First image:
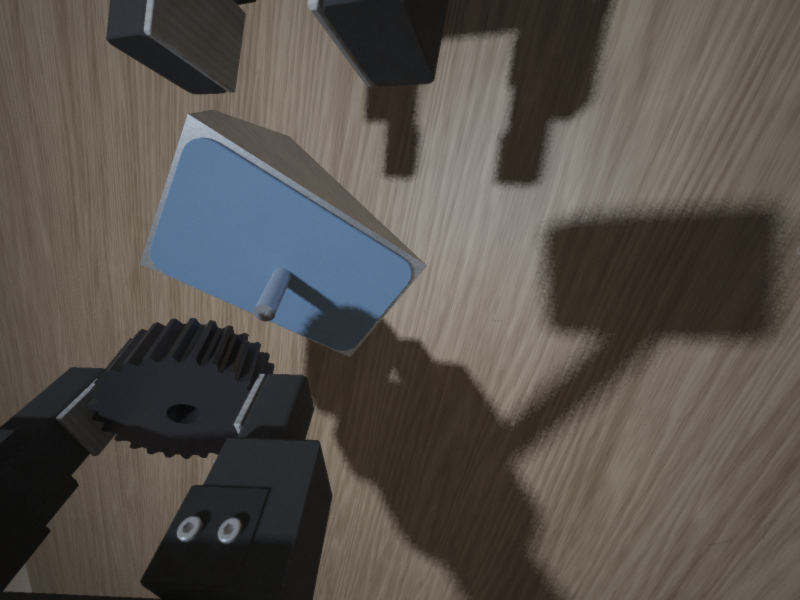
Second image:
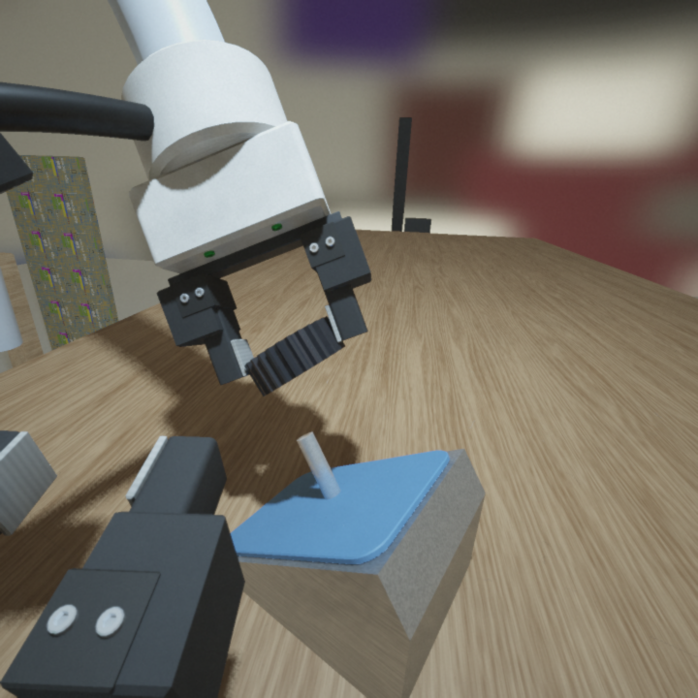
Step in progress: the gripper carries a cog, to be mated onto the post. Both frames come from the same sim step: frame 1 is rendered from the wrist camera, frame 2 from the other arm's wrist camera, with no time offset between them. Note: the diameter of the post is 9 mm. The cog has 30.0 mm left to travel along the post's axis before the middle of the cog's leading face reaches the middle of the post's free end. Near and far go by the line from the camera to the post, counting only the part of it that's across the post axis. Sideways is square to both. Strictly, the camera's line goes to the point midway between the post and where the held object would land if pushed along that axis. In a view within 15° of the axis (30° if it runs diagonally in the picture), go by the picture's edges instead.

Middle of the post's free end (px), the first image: (264, 313)
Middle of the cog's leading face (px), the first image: (203, 372)
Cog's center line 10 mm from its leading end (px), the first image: (193, 394)
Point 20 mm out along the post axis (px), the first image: (249, 344)
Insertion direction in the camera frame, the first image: [-0.07, -0.56, 0.82]
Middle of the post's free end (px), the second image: (304, 436)
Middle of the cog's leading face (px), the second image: (305, 371)
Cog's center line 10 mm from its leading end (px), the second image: (294, 354)
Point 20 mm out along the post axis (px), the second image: (287, 401)
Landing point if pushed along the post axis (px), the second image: (330, 423)
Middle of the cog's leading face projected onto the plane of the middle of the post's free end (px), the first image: (233, 321)

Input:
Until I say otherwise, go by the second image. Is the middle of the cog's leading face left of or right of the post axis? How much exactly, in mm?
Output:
14.6 mm right

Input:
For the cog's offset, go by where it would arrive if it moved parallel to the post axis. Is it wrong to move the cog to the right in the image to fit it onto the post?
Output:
Yes

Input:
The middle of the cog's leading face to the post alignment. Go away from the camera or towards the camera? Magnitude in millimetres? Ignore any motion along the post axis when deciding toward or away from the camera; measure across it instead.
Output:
0.1 mm towards

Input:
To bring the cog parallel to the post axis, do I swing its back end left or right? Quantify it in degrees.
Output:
6 degrees right

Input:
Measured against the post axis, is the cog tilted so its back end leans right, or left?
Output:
Left

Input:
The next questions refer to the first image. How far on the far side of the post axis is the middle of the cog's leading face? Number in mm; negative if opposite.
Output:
11.0

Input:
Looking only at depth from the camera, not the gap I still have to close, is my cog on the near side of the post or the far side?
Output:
It's on the far side.
